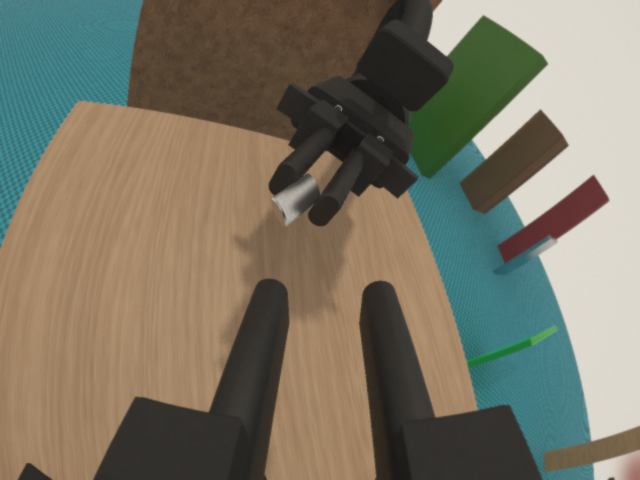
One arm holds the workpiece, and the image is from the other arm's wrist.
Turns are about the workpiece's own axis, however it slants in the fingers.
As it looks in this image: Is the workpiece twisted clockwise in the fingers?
Yes

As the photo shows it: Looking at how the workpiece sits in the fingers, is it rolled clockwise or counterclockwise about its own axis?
Clockwise

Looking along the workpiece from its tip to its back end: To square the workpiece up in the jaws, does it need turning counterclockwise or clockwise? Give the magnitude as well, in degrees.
Counterclockwise, 29.7 degrees
